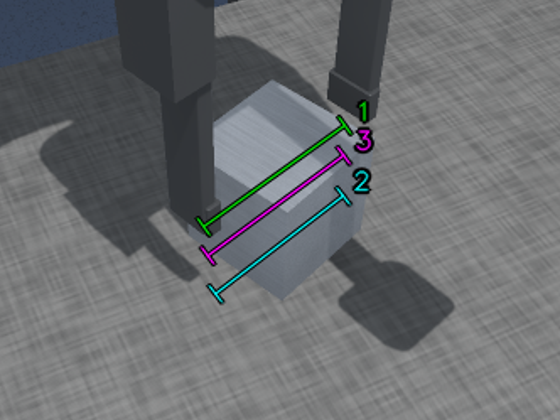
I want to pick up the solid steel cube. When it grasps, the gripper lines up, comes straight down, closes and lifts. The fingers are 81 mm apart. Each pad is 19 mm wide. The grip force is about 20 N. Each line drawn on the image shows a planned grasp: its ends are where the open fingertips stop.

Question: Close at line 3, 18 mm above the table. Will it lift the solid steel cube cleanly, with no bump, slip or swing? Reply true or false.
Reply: true
